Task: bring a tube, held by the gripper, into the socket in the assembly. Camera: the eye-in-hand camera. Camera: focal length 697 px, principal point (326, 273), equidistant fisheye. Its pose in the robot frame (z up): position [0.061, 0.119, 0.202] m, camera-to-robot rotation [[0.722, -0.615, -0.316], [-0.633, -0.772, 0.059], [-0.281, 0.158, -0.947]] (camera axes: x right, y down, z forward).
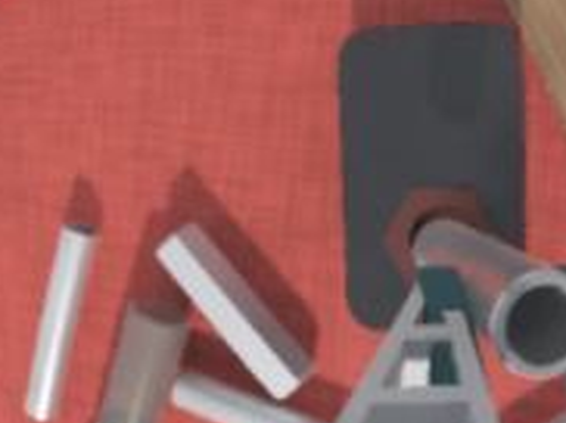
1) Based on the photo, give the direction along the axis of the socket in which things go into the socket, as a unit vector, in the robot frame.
[0.00, 0.00, -1.00]
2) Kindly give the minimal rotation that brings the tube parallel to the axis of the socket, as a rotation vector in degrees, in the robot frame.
[-10, -13, 0]
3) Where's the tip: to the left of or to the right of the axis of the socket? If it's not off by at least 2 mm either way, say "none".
Right
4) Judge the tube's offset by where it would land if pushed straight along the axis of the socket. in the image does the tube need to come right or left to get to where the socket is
left
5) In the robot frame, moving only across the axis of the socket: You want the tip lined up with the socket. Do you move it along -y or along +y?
+y
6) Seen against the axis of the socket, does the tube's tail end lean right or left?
Right
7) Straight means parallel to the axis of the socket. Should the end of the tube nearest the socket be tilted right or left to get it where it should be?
right
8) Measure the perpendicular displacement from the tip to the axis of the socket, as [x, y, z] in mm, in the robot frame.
[-3.1, 1.7, 0.0]
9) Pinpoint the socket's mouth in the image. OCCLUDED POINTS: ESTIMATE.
(440, 240)
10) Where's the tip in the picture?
(443, 249)
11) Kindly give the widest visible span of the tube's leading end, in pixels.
60
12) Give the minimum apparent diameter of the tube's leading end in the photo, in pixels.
58
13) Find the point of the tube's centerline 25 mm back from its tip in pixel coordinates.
(465, 265)
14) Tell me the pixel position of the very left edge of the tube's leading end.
(413, 248)
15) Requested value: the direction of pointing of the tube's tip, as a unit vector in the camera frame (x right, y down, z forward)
[0.00, -0.16, 0.99]
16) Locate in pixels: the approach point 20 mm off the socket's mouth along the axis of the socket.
(430, 249)
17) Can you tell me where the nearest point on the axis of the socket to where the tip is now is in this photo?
(428, 251)
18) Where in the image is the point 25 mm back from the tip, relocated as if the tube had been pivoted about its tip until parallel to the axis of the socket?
(427, 265)
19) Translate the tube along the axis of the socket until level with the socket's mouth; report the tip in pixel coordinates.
(454, 237)
